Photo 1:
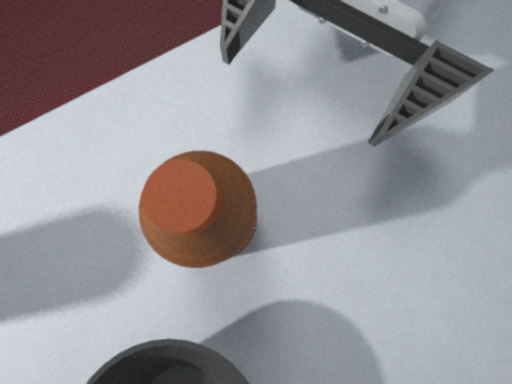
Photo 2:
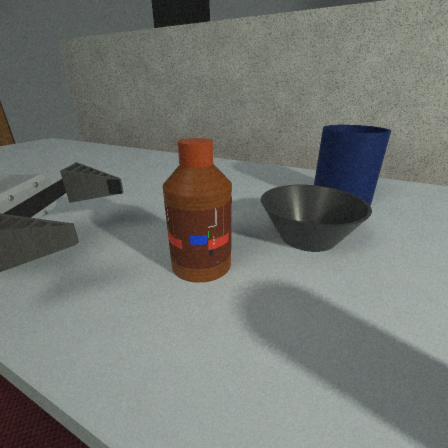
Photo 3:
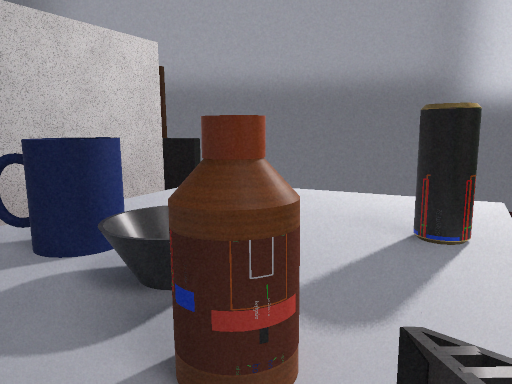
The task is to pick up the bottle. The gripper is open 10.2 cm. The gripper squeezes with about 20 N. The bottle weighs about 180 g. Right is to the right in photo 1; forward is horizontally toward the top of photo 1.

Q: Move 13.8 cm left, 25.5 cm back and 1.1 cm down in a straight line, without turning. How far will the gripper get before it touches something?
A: About 12.1 cm
